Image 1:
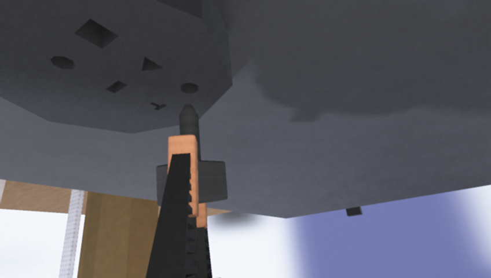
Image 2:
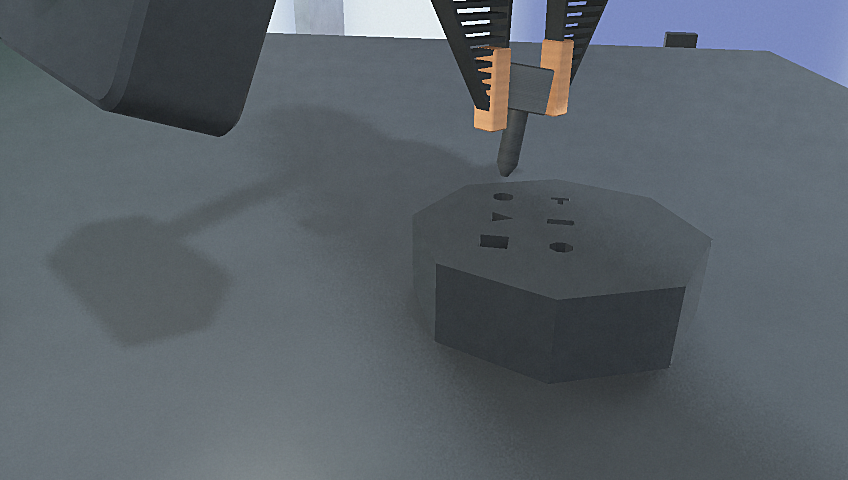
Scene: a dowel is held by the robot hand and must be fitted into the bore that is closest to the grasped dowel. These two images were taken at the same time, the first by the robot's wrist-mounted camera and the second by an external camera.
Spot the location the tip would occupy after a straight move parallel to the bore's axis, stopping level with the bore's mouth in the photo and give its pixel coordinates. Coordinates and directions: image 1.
(187, 87)
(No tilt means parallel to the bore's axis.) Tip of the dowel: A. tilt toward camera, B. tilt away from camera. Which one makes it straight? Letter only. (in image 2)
B
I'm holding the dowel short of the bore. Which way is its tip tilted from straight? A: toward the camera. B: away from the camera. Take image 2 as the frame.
A
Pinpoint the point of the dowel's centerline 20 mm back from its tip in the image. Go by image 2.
(516, 115)
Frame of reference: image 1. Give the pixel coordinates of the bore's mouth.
(189, 88)
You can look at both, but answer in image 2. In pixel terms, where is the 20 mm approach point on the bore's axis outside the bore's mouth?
(506, 138)
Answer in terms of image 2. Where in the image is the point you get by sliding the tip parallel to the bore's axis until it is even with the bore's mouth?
(503, 197)
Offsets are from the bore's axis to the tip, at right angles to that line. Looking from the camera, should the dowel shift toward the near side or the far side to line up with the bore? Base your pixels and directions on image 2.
Far side
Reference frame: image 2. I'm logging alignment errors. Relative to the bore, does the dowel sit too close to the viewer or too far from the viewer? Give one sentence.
It sits too close to the viewer.
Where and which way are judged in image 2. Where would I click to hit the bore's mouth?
(503, 196)
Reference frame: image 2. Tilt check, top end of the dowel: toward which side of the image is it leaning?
Right
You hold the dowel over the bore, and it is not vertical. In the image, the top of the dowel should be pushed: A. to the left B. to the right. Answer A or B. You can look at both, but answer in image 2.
A
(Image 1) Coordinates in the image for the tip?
(188, 104)
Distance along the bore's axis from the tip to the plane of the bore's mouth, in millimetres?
7.5 mm
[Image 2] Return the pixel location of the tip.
(504, 176)
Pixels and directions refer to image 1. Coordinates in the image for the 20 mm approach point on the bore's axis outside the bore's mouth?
(190, 136)
